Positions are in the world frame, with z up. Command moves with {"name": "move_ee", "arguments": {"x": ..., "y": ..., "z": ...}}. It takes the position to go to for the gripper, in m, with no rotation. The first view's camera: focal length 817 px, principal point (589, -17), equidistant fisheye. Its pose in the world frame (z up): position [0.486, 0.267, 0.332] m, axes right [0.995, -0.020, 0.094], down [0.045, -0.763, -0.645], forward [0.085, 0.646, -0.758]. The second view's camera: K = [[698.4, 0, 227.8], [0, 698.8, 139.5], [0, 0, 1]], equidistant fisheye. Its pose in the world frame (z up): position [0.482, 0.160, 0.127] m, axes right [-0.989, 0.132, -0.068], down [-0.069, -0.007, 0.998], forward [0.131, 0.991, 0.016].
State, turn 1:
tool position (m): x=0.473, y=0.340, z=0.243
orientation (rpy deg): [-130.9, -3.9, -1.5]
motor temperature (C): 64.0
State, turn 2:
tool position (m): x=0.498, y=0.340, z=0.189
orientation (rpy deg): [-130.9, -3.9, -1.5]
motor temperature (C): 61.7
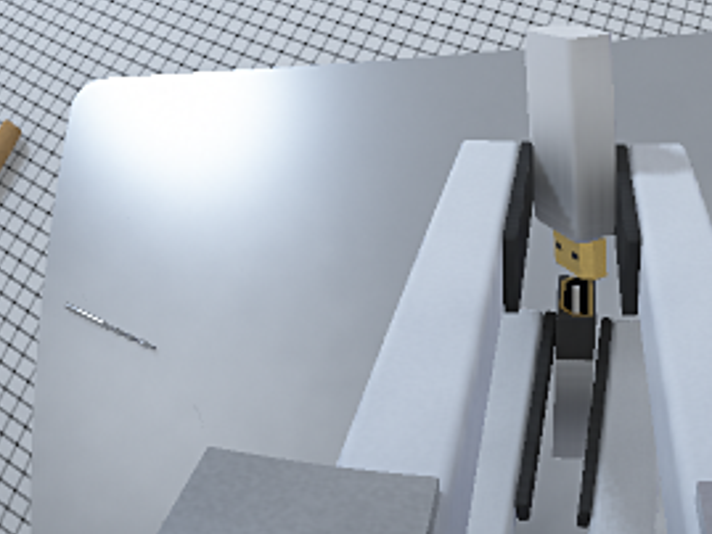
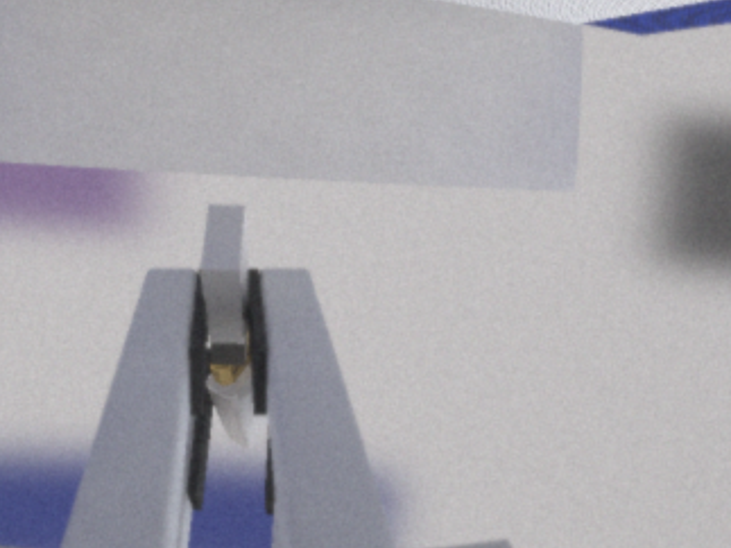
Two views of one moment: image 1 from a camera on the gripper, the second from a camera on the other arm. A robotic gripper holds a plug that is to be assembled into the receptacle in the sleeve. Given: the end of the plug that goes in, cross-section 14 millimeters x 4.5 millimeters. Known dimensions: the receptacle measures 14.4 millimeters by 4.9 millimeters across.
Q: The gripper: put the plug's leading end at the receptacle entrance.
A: {"name": "move_ee", "arguments": {"x": 0.498, "y": 0.336, "z": 0.184}}

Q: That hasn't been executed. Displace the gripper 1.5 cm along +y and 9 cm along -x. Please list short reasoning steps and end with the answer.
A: Now at x=0.498, y=0.340, z=0.189
Move by x=-0.090, y=0.015, z=0.000
x: 0.498 - 0.090 = 0.408
y: 0.340 + 0.015 = 0.355
z: 0.189 + 0.000 = 0.189
Answer: {"name": "move_ee", "arguments": {"x": 0.408, "y": 0.355, "z": 0.189}}
